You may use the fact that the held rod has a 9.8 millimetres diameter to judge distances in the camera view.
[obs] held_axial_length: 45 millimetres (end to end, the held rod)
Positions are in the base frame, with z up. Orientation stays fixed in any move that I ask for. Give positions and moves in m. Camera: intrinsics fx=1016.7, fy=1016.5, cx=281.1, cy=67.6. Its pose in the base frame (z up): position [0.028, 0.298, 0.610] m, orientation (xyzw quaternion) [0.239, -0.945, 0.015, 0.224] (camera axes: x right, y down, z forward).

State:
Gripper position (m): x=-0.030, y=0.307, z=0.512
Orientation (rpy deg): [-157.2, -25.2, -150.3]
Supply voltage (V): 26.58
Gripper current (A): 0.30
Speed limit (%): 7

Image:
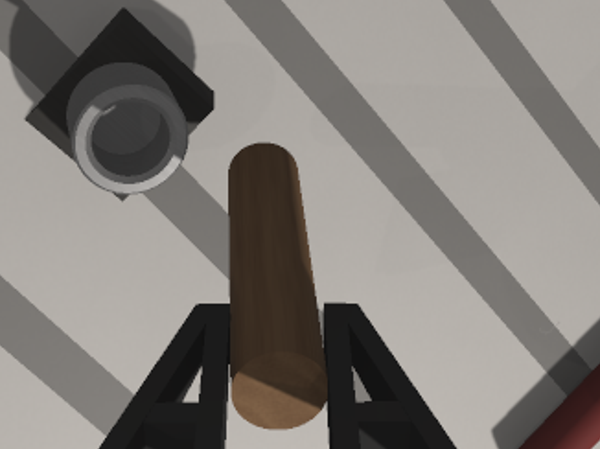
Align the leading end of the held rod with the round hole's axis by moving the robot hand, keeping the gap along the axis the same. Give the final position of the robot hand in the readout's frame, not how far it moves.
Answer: x=-0.012, y=0.312, z=0.510

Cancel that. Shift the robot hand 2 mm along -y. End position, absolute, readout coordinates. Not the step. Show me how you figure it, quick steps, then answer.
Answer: Now at x=-0.030, y=0.307, z=0.512
Move by x=0.000, y=-0.002, z=0.000
x: -0.030 + 0.000 = -0.030
y: 0.307 - 0.002 = 0.305
z: 0.512 + 0.000 = 0.512
So: x=-0.030, y=0.305, z=0.512

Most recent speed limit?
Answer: 7%
